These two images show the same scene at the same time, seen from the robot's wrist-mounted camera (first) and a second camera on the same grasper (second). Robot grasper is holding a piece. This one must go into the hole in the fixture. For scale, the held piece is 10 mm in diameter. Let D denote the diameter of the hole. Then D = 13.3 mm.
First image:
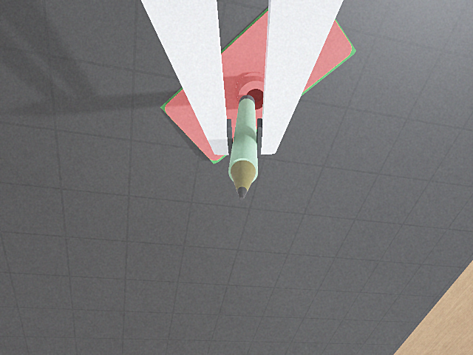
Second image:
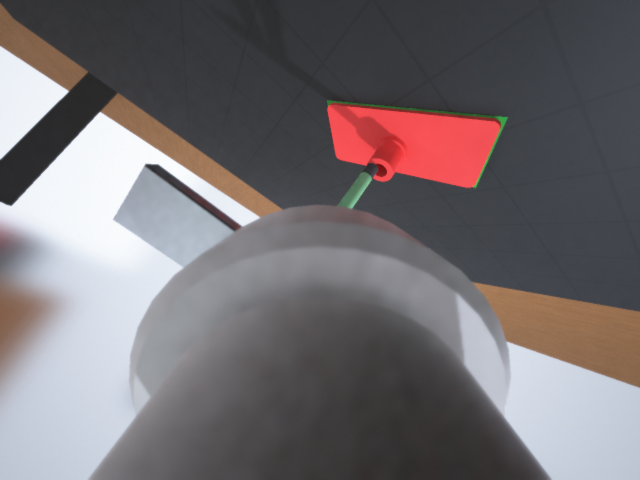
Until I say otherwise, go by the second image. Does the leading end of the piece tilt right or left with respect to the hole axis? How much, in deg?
1° right

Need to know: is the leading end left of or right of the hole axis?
left

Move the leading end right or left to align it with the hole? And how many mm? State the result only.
5.8 mm right
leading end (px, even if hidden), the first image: (246, 102)
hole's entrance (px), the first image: (255, 99)
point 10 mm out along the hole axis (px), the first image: (256, 102)
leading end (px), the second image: (372, 167)
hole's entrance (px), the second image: (379, 170)
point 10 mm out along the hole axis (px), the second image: (374, 178)
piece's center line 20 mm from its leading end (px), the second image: (361, 183)
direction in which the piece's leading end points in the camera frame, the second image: [0.53, -0.75, 0.39]
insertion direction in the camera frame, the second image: [0.52, -0.77, 0.38]
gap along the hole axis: 0.2 mm
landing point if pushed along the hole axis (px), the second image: (373, 166)
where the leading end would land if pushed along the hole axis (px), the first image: (246, 102)

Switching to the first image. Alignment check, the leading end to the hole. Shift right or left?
right

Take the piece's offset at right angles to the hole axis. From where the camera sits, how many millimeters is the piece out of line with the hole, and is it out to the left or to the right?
5.5 mm, to the left
